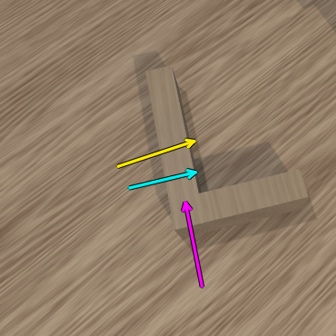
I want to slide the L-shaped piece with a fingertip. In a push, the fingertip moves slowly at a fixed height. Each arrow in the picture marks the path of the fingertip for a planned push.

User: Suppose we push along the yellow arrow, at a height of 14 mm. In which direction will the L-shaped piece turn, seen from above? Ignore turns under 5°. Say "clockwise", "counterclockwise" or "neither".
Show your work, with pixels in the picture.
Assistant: The push goes from (118, 166) to (194, 141).
In the picture, it goes mostly right.
The center of mass is at (202, 166).
The push's line passes above the center of mass.
Pushing right, above the center of mass, turns it clockwise.
Answer: clockwise
